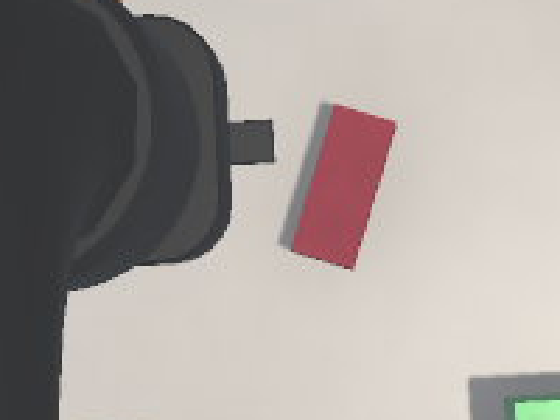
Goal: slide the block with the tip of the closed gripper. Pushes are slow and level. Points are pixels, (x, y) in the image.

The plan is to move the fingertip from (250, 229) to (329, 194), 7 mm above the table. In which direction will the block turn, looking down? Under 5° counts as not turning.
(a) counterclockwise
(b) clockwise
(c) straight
a
